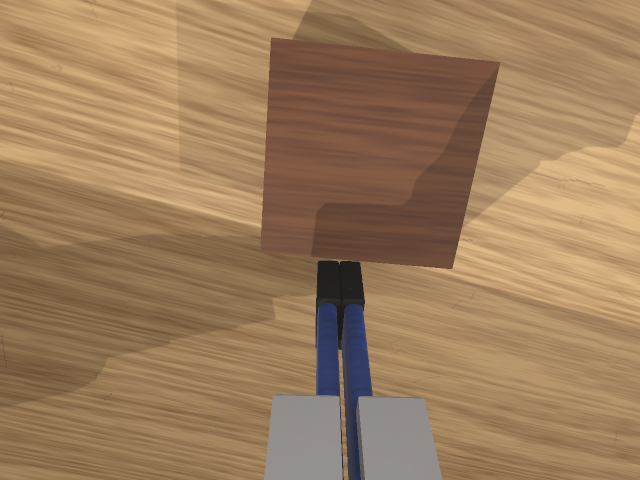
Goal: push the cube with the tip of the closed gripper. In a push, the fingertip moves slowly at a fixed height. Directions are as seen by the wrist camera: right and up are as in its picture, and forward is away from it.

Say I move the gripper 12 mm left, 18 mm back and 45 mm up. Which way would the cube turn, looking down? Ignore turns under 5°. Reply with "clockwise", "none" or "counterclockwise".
clockwise
